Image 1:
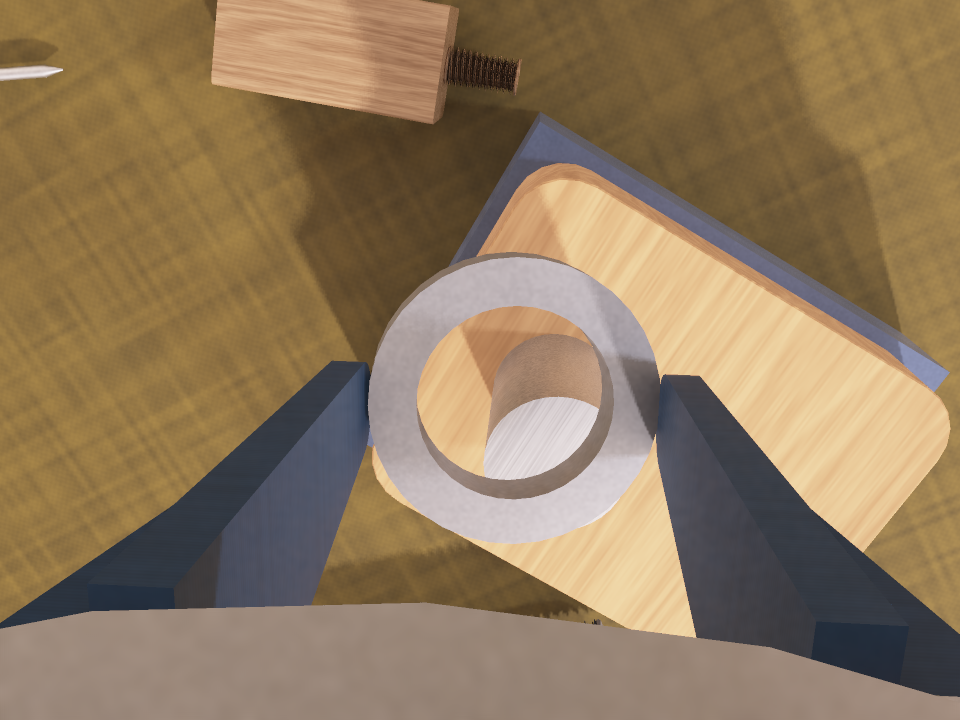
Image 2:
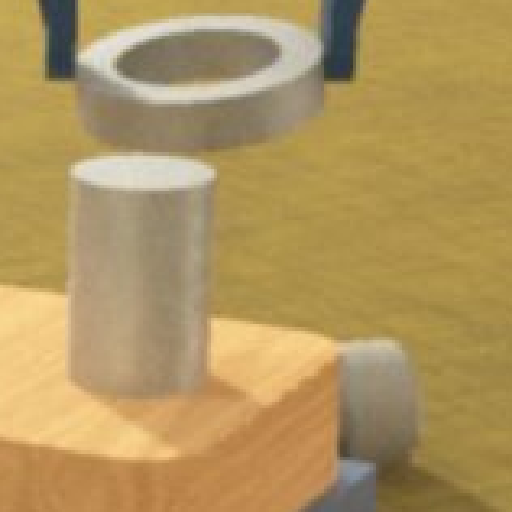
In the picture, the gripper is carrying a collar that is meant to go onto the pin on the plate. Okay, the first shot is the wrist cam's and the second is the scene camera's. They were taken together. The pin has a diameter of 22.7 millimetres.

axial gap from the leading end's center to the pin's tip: 14.3 mm
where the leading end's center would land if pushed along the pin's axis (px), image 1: [512, 358]
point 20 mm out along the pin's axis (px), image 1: [558, 525]
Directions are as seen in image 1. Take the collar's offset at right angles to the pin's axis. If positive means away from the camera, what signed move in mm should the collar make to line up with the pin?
+17.4 mm
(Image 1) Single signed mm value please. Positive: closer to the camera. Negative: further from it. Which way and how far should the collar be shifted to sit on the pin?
-17.4
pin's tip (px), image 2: [143, 171]
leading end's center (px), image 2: [202, 108]
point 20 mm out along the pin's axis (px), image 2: [147, 47]
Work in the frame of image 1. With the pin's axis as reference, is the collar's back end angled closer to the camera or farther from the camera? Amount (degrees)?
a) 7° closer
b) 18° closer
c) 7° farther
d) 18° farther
a
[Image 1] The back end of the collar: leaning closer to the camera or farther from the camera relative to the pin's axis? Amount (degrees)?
closer, 7°
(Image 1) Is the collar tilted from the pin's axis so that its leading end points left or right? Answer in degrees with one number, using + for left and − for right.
+7
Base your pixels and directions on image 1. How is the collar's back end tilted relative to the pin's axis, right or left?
right
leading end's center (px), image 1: [509, 390]
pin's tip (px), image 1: [556, 465]
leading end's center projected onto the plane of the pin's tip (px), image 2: [199, 199]
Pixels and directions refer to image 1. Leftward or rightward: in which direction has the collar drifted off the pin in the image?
Leftward
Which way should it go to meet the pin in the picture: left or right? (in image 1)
Right
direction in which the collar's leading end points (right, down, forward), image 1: [-0.07, -0.18, 0.98]
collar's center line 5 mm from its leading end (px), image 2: [199, 77]
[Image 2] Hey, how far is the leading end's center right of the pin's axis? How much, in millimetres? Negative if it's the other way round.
+8.8
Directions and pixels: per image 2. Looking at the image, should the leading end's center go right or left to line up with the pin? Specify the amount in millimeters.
left, 8.8 mm
